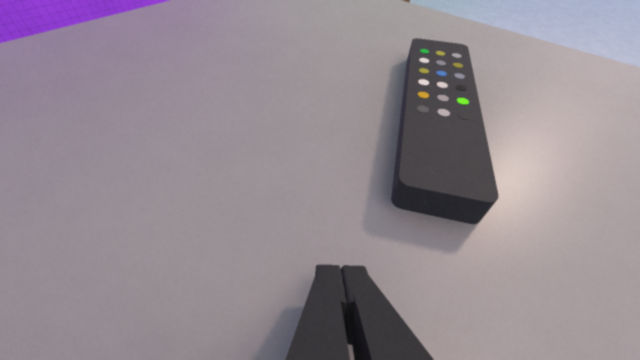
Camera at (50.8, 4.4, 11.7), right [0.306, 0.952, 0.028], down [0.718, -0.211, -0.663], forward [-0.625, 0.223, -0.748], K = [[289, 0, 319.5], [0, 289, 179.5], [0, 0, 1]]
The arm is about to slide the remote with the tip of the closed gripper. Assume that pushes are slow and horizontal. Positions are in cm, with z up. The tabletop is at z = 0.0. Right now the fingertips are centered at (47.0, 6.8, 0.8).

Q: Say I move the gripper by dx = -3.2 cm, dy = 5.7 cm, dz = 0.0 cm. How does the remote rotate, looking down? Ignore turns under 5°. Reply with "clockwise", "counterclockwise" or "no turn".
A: no turn
